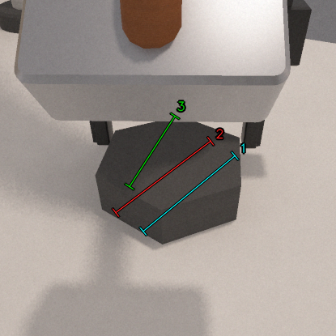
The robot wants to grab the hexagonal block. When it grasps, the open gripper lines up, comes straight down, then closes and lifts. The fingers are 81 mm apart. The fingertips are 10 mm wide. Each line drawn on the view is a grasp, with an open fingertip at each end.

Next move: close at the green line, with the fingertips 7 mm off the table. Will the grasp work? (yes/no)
no
